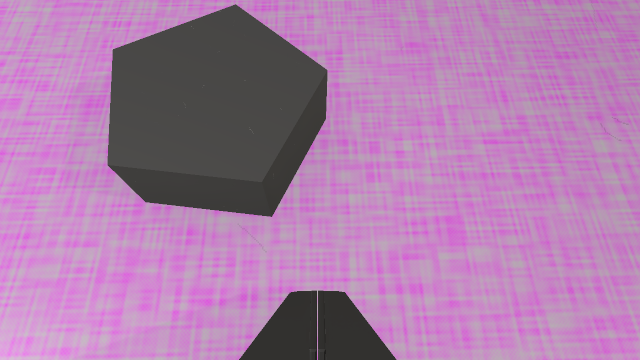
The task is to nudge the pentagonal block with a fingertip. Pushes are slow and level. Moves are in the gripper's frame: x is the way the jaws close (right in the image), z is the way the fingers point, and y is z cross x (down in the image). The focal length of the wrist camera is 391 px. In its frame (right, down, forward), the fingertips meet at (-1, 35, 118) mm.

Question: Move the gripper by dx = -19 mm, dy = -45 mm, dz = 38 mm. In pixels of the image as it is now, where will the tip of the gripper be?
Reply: (265, 132)

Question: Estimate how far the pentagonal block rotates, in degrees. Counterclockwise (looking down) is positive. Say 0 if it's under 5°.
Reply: 10
